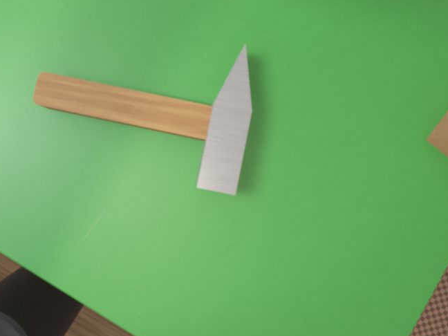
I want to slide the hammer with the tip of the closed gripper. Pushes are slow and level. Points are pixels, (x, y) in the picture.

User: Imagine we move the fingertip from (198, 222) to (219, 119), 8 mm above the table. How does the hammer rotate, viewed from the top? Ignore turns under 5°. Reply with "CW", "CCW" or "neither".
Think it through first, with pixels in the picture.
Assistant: In the picture, it goes mostly up.
The center of mass is at (217, 130).
The push's line passes through the center of mass.
Pushing up, through the center of mass, slides it with almost no turn.
Answer: neither
